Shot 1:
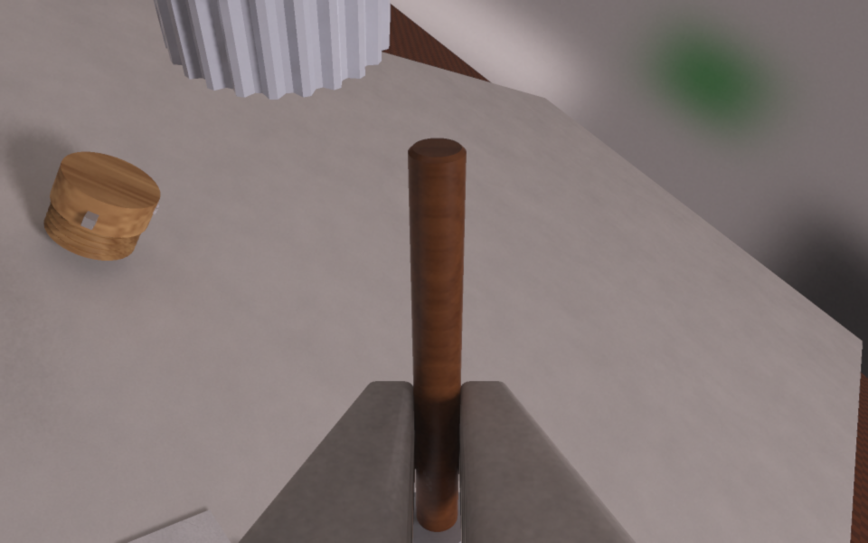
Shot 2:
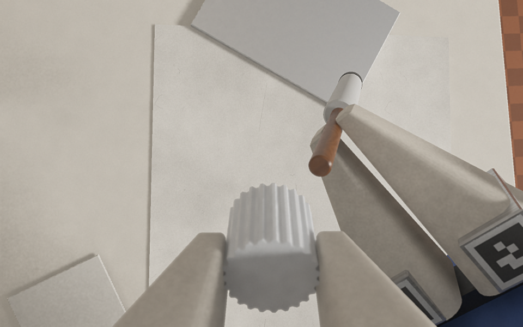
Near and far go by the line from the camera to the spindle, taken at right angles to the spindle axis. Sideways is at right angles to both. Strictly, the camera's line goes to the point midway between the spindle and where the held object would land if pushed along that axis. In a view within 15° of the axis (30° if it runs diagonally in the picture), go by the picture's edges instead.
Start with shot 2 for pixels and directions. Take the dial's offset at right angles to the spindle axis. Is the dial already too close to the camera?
No

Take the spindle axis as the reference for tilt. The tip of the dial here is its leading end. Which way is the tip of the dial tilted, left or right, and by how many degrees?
Left, 16.3 degrees

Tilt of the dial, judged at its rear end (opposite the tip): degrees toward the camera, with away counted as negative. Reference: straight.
-4.0°

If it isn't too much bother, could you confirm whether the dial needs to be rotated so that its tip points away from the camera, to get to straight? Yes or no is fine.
Yes

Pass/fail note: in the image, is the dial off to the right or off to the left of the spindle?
Off to the left
